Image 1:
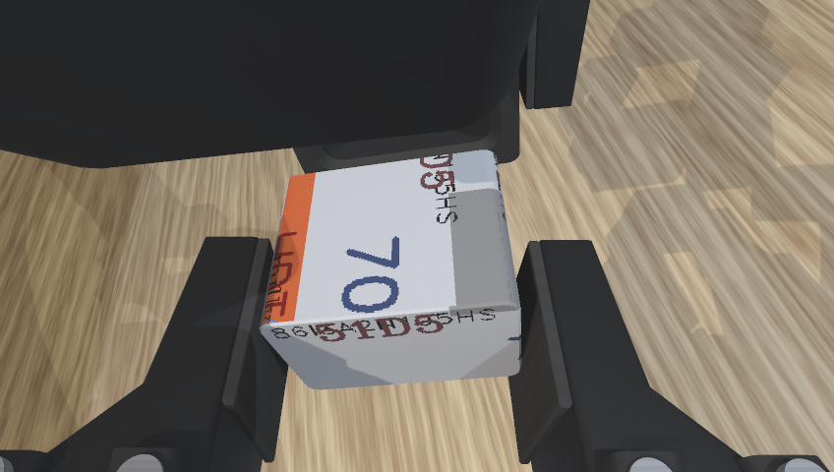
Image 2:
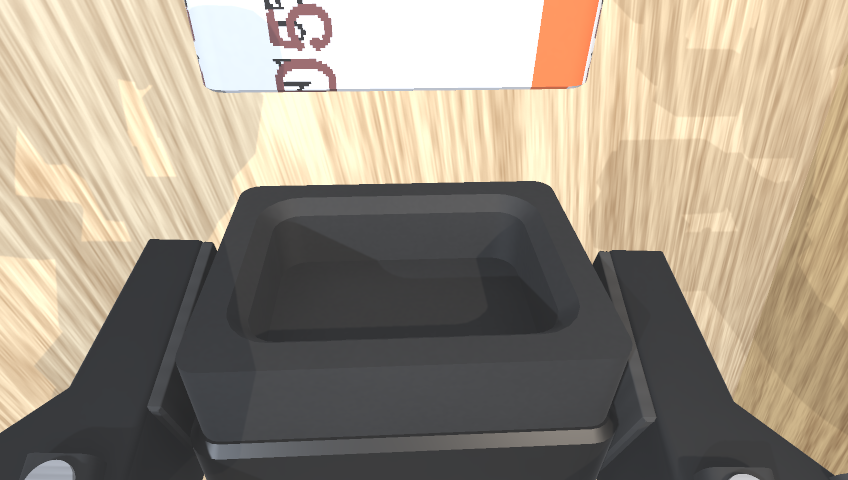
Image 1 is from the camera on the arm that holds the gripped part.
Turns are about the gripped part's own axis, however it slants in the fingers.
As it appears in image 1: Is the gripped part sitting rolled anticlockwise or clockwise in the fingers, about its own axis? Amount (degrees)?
11.4 degrees anticlockwise

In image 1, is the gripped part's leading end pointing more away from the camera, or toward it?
Away
